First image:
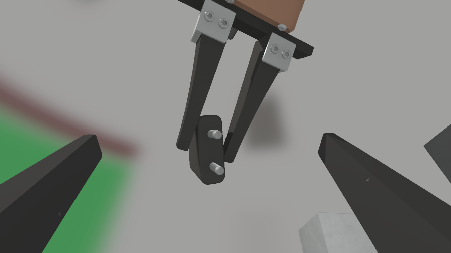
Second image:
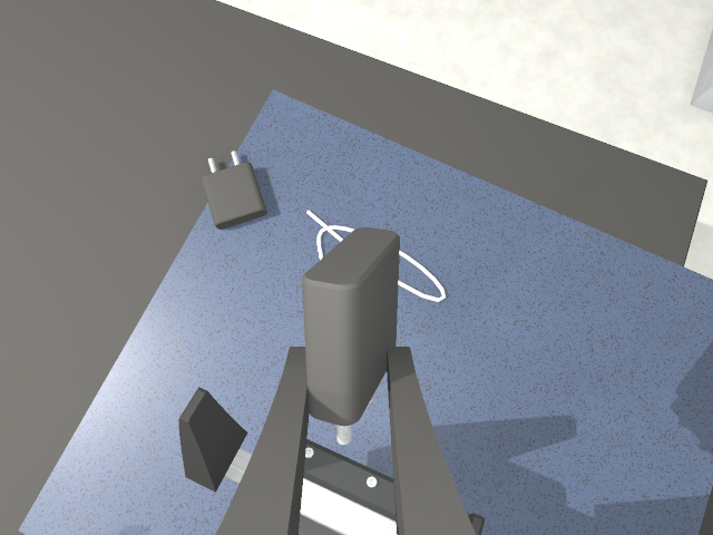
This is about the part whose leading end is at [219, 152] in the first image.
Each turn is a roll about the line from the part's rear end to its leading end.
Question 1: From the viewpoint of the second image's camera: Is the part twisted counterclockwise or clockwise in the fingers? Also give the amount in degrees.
Clockwise, 21 degrees
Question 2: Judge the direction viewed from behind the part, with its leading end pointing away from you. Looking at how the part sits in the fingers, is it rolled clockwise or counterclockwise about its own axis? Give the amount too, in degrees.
Clockwise, 21 degrees
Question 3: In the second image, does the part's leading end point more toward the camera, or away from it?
Away
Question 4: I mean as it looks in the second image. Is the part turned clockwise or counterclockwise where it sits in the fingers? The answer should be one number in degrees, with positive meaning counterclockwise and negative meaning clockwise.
-21
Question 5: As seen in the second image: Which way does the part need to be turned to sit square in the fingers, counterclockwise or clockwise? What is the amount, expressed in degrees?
Counterclockwise, 21 degrees
